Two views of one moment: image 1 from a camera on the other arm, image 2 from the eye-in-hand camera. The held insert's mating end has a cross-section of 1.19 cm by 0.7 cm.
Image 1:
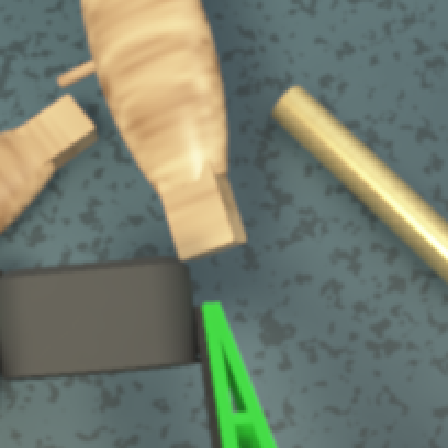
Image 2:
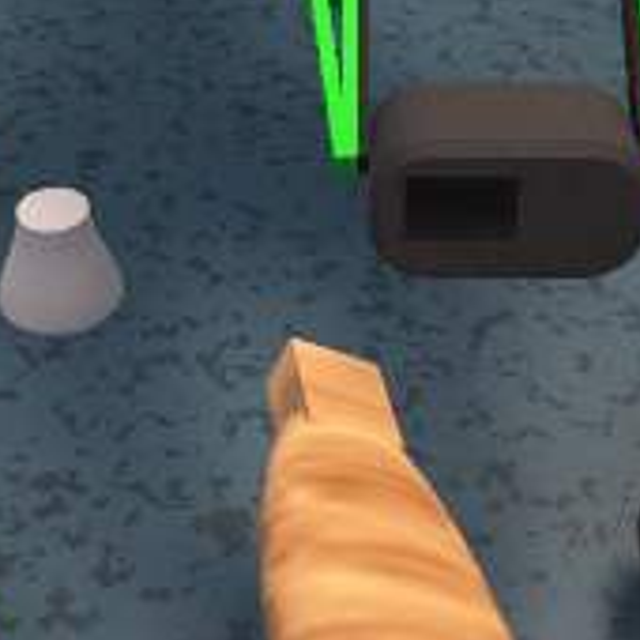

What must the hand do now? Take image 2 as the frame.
Tilt the held insert's tail end 11° left, pivoting on its leading end. Roll it 27° counterclockwise, as seen from its tail end. Move the held insert 17.3 mm right and 19.6 mm towards the camera. Then guide it straight in.
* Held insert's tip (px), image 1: [214, 251]
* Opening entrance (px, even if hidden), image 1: [125, 265]
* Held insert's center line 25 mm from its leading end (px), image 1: [177, 133]
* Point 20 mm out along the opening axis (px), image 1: [115, 154]
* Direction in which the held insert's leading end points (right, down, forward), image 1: [0.27, 0.92, -0.30]
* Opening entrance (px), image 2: [461, 211]
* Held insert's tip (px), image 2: [321, 371]
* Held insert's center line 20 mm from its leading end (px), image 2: [349, 477]
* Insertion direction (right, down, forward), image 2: [0.00, -0.44, 0.90]
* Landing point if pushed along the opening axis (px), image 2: [322, 351]
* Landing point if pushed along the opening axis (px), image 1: [216, 272]
